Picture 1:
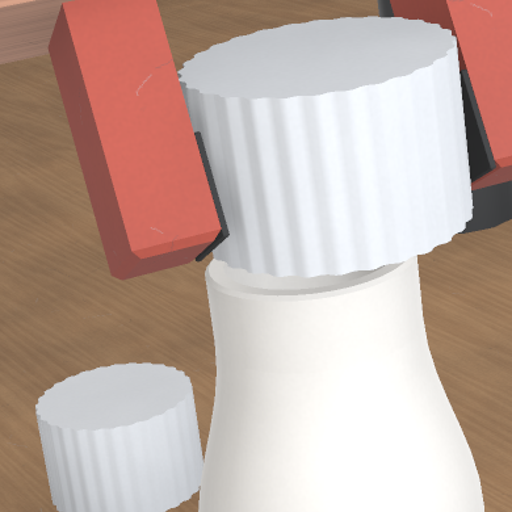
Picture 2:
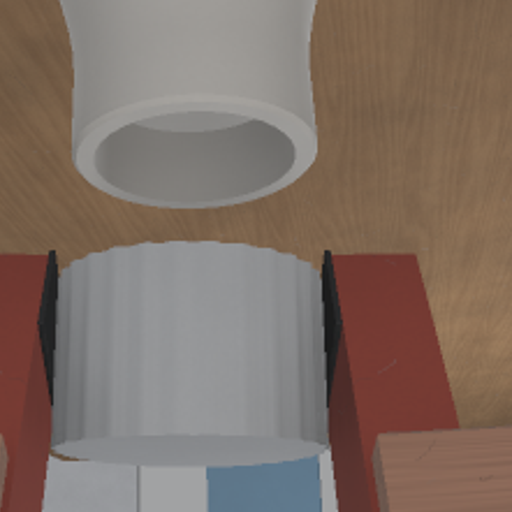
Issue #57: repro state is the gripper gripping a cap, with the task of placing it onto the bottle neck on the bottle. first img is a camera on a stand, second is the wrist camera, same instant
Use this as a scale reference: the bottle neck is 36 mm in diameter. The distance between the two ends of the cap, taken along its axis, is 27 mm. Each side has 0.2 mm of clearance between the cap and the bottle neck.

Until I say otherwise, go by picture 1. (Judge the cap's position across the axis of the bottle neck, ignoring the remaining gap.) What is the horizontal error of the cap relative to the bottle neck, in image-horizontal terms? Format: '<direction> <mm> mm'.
right 5.2 mm

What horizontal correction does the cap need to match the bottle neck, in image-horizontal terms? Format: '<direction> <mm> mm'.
left 5.2 mm

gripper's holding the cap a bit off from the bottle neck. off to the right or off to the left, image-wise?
to the right

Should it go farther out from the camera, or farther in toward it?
Farther out from the camera, 19.4 mm.

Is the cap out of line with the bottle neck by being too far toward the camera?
Yes

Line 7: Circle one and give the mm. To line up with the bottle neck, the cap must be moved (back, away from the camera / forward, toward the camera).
Back, away from the camera, 19.4 mm

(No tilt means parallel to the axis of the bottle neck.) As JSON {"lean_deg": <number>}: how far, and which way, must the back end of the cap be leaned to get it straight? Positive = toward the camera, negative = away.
{"lean_deg": -2}
